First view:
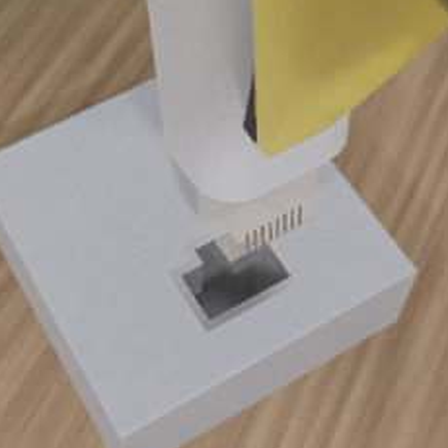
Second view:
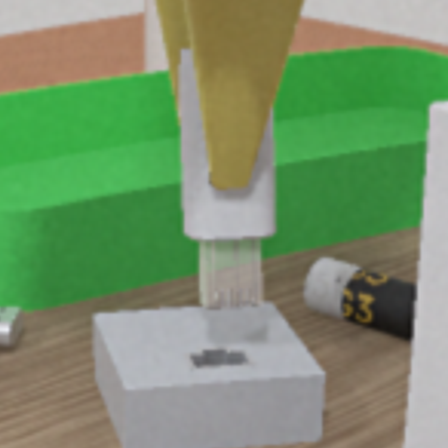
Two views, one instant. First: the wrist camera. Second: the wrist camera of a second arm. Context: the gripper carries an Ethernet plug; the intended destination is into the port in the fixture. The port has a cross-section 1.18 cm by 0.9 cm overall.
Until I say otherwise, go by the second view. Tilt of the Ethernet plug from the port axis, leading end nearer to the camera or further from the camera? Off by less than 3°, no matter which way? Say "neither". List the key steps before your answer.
If it were straight, the Ethernet plug would be seen about 69° from end-on
It's seen about 77° from end-on
Its top leans 77 - 69 = 8° further from the camera, so its leading end points nearer to the camera
Final answer: nearer

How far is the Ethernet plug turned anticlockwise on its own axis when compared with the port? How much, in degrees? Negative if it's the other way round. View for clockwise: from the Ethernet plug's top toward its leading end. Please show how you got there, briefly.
Across its leading end, its midline runs from (204, 307) to (257, 303)
Matched to the port, that would run from (204, 307) to (257, 303)
So it's rolled about 0°
Final answer: 0

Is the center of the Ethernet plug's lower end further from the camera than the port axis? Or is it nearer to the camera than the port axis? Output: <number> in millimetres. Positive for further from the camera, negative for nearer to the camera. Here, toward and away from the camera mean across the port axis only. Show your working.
The second view: leading end at (231, 305), port at (219, 359)
The first view: leading end at (257, 220), port at (235, 276)
Let g be the gap along the axis, d the offset away from the second view's camera, and s the offset to the right in the second view
s ≈ 2.2 mm
In the second view it looks 11.5 mm out along the axis: 0.92 g + 0.4 d = 11.5
In the first view it looks 6.6 mm out along the axis: 0.43 g + 0.82 d + 0.38 s = 6.6
Solving: g = 12.2 mm, d = 0.6 mm
Final answer: 0.6

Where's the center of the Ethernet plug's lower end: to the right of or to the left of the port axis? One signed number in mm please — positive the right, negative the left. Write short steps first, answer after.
Leading end at (231, 305), port at (219, 359)
Gap along the axis ≈ 12.3 mm
Pushed straight in, it lands at (229, 358)
Its miss has a component of 10.2 px to the right
Scale that way ≈ 4.71 px/mm
Offset = 10.2 / 4.71 = 2.2 mm
Final answer: 2.2
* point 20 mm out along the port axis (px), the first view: (245, 196)
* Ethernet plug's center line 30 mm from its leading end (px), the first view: (252, 35)
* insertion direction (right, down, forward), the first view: [0.03, 0.60, 0.80]
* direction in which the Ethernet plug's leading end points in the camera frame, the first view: [0.11, 0.70, 0.71]
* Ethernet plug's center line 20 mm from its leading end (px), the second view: (228, 210)
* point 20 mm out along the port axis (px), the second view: (221, 271)
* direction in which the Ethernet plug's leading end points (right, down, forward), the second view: [0.04, 0.92, 0.39]
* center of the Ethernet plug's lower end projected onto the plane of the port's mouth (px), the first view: (250, 267)

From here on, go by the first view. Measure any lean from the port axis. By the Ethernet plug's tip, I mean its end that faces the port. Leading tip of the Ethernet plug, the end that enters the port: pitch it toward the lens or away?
Away
